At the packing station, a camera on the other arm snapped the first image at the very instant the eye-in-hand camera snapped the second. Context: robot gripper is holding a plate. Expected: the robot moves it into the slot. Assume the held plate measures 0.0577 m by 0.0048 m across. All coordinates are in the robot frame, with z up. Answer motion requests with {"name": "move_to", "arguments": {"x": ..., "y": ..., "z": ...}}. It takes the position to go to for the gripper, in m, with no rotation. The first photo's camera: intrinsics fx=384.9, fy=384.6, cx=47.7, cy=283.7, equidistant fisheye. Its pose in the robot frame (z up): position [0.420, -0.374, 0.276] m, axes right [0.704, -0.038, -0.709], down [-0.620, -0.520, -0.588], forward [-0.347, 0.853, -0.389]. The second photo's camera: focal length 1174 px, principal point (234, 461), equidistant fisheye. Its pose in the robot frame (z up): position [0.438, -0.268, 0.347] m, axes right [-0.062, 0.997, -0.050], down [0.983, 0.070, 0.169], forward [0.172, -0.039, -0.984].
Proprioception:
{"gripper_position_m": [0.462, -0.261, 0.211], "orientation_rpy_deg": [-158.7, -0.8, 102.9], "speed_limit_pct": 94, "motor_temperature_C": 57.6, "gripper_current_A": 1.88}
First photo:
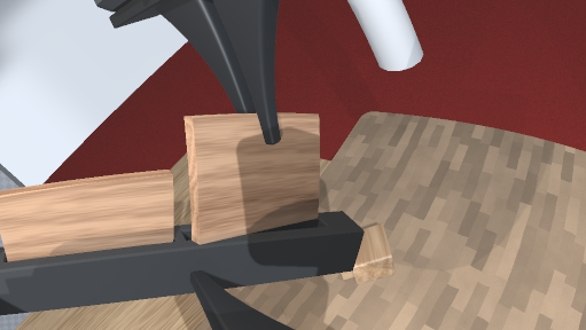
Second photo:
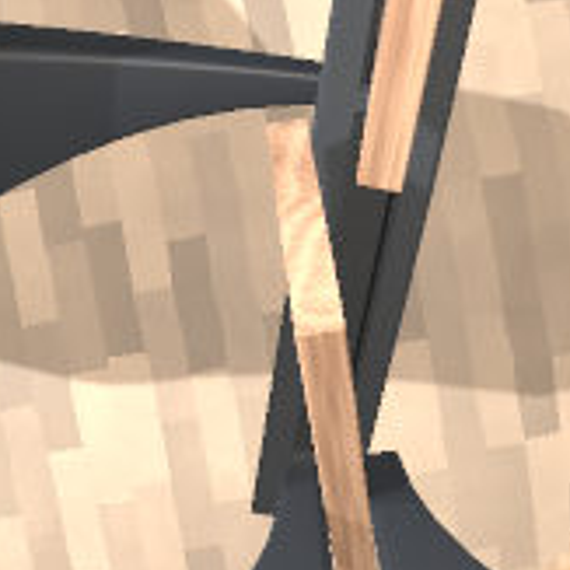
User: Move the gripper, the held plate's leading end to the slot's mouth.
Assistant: {"name": "move_to", "arguments": {"x": 0.462, "y": -0.257, "z": 0.209}}
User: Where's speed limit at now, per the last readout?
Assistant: 94%
